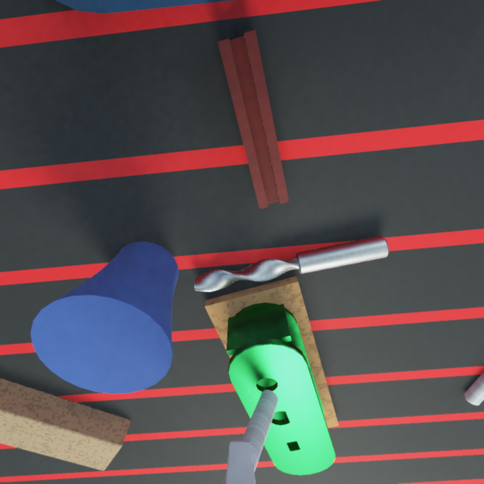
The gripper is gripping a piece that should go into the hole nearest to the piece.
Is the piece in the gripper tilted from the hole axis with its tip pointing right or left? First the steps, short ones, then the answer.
Tip at (270, 396)
20 mm back along its center line: (257, 430)
If it were straight, that would be at (274, 444)
The difference has a component of 16.3 px left
At about 2.52 px/mm, that's 16.3 / 2.52 = 6.5 mm
Its back end leans asin(6.5 / 20) = 19° that way, so its tip points right
Answer: right

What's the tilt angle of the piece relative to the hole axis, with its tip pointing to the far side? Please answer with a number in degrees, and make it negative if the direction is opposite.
+19

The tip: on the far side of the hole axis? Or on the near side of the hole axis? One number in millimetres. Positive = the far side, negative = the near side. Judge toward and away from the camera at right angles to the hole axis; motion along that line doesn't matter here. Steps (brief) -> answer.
Tip at (270, 396), hole at (267, 385)
Gap along the axis ≈ 1.5 mm
Pushed straight in, it lands at (269, 393)
Its miss has a component of 8.4 px to the far side
Scale that way ≈ 1.4 px/mm
Offset = 8.4 / 1.4 = 6.0 mm
Answer: +6.0

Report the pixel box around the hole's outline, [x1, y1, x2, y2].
[256, 378, 277, 392]

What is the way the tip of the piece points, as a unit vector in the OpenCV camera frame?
[0.35, -0.16, 0.92]

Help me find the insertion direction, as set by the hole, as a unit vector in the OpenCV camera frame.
[-0.01, -0.46, 0.89]
